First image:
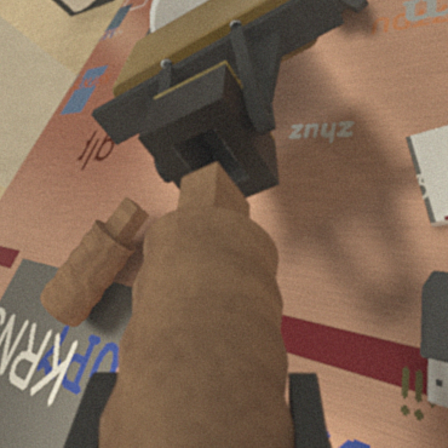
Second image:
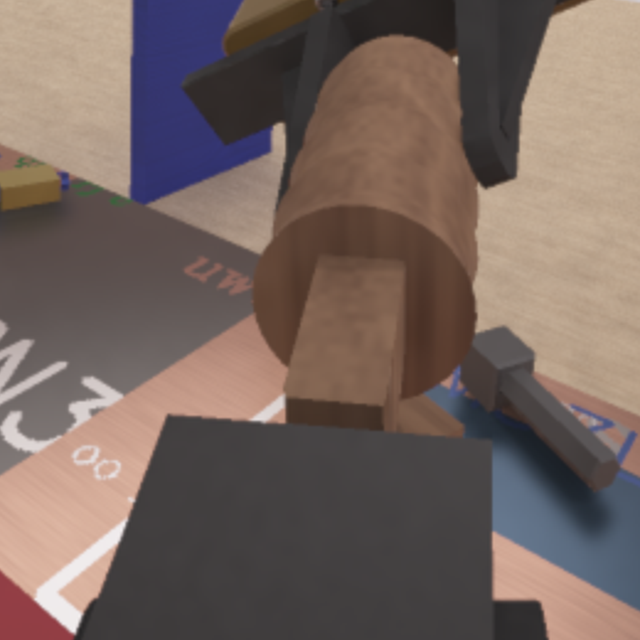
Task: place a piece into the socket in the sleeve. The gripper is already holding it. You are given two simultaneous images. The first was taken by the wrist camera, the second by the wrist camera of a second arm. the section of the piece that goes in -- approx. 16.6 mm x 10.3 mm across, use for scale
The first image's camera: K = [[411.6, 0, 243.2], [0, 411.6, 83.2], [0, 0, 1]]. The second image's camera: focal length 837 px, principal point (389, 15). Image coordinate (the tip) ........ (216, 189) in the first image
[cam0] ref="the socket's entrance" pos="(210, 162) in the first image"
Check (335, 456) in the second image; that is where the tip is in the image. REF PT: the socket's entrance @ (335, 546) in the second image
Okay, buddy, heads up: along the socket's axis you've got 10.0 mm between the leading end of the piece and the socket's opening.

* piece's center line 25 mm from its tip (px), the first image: (210, 276)
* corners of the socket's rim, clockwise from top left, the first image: (173, 146), (212, 128), (246, 177), (208, 193)
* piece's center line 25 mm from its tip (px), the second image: (368, 283)
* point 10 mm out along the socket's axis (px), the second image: (350, 445)
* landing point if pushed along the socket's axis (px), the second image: (318, 557)
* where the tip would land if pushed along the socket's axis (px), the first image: (219, 164)

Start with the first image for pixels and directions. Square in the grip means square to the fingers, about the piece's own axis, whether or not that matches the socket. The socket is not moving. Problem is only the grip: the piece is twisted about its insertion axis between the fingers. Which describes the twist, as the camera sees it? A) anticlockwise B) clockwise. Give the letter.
A

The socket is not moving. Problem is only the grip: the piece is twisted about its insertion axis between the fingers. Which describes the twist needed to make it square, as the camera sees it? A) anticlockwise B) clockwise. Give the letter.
B

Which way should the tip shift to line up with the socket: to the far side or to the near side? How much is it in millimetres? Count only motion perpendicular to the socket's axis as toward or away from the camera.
0.6 mm to the near side

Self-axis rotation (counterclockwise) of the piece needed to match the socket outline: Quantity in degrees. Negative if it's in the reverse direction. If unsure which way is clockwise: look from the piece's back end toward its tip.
0

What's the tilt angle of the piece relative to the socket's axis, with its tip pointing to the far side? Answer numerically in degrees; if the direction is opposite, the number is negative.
-3

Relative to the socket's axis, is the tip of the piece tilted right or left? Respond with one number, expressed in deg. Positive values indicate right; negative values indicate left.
-1

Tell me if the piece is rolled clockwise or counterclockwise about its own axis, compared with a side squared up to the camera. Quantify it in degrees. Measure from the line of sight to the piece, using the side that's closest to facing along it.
34° counterclockwise
